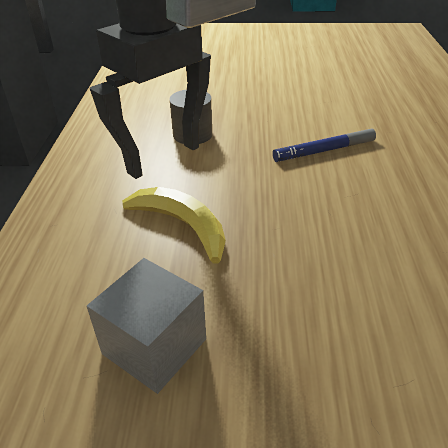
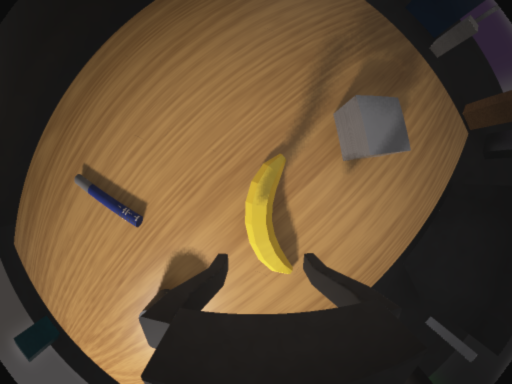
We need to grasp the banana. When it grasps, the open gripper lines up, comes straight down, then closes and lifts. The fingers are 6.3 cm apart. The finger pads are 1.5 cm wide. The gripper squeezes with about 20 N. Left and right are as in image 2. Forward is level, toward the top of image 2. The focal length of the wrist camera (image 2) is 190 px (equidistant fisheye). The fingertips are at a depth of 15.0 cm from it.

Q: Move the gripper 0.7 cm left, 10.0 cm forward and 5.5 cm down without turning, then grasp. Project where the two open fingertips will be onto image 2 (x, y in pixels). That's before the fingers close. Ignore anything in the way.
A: (227, 150) and (286, 150)

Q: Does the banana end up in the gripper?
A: No

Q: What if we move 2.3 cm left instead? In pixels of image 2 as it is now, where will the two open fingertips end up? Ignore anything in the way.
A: (201, 260) and (276, 262)

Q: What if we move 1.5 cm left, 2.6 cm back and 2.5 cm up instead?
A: (207, 303) and (289, 304)

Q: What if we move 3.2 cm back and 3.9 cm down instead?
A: (234, 274) and (292, 273)

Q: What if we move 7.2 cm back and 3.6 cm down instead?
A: (235, 304) and (290, 304)
